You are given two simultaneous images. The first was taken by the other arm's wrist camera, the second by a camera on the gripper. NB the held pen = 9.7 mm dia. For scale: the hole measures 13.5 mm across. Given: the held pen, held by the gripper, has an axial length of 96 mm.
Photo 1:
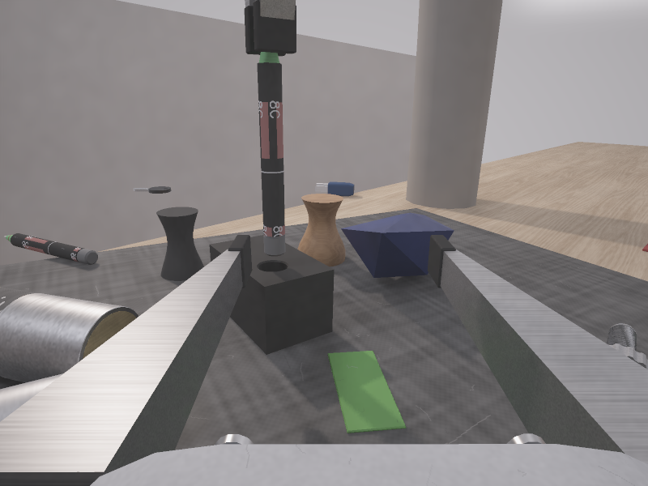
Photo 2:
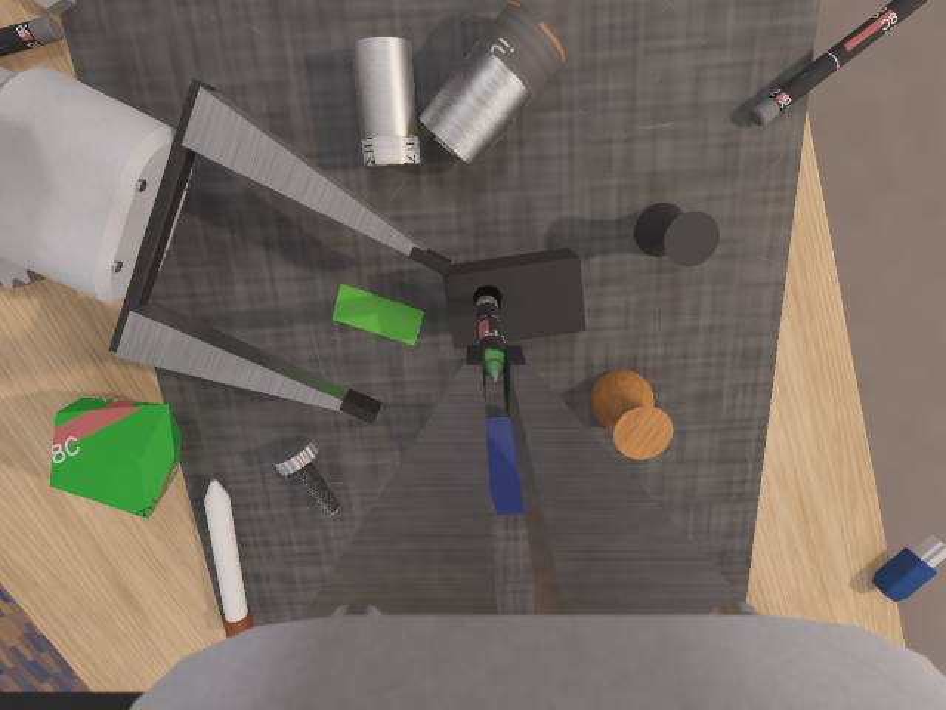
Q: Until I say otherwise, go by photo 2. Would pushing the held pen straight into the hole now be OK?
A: Yes. It's lined up and straight, so push it straight in.

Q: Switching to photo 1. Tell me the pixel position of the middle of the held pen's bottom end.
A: (274, 253)

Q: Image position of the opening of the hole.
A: (272, 265)

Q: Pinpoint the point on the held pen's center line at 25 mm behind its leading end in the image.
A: (273, 200)

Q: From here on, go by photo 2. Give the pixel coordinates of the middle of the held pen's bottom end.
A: (486, 305)

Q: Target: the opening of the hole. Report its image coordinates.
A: (487, 300)

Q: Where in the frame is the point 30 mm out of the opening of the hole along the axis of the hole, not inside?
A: (488, 316)

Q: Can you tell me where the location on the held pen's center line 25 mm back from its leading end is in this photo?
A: (488, 318)

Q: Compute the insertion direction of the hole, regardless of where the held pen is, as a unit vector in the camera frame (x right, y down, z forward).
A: [0.00, -0.32, 0.95]

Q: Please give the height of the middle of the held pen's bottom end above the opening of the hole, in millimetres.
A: 6

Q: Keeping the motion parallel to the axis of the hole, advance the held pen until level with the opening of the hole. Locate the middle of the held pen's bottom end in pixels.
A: (486, 302)

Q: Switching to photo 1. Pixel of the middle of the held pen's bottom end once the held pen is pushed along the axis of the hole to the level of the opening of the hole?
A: (275, 265)
